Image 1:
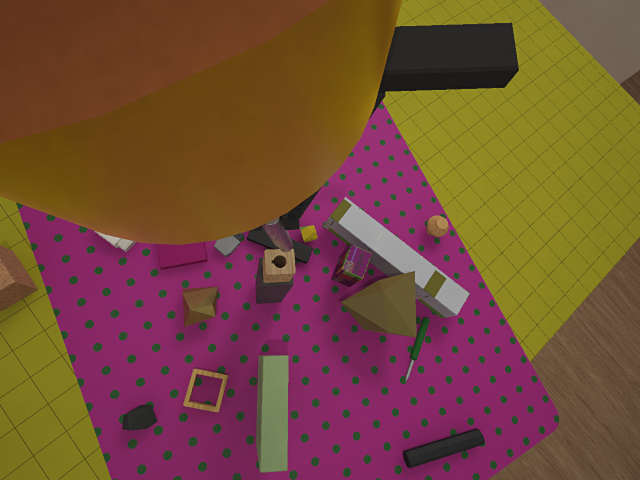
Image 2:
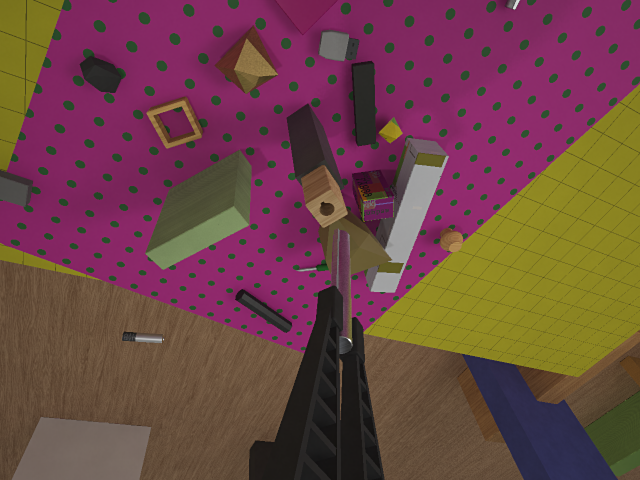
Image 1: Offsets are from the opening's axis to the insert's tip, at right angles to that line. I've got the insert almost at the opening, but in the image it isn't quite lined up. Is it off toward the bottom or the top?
top
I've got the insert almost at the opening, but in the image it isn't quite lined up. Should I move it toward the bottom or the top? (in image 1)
bottom
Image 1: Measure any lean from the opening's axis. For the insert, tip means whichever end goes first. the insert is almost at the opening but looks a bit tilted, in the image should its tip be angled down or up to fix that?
its tip should be angled down.
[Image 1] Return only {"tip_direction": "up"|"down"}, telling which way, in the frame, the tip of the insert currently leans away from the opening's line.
{"tip_direction": "up"}
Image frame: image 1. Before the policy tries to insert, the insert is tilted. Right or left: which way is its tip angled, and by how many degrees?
Right, 11 degrees
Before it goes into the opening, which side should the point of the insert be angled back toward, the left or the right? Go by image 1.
It should be angled back toward the left.
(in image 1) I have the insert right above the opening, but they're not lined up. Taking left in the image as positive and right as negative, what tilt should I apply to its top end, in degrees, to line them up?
-11°
